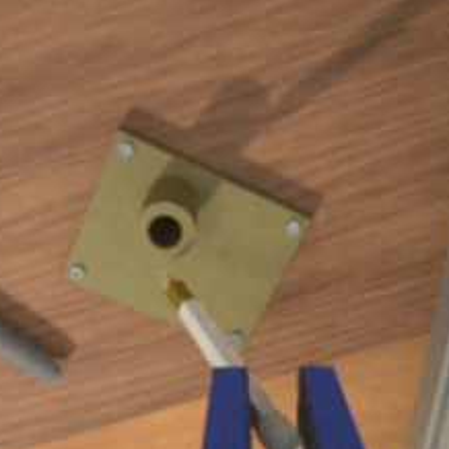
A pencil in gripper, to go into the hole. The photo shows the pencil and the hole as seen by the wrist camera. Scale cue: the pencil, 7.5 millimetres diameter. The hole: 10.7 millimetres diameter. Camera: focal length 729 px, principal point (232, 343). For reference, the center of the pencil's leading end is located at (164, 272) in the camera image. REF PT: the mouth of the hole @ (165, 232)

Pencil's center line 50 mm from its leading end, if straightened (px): (148, 340)
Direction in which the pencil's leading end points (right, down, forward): [-0.31, -0.42, 0.85]
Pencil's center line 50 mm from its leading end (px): (209, 337)
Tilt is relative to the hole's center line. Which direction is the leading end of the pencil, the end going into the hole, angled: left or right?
left
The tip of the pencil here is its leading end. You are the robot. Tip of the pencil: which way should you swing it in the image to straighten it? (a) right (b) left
a
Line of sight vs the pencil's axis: 24 deg
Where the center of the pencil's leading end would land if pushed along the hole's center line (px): (164, 269)
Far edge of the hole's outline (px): (161, 247)
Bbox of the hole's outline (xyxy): [148, 215, 182, 248]
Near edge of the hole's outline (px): (169, 216)
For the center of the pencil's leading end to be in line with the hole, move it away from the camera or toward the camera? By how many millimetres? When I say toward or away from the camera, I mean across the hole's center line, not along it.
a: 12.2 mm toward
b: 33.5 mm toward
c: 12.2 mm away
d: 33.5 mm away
a
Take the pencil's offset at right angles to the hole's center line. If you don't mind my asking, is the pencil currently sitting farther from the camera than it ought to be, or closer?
farther
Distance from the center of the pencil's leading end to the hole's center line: 12.5 mm
